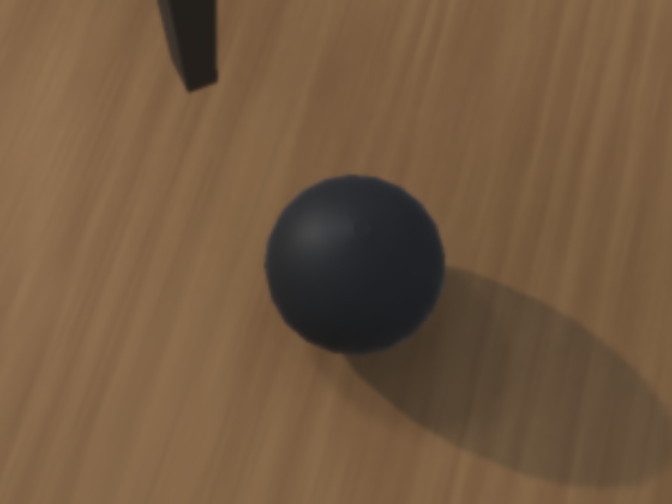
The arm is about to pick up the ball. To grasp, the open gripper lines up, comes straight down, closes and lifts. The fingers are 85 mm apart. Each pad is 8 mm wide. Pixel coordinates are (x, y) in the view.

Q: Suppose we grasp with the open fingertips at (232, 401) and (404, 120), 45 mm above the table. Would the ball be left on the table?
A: Yes.
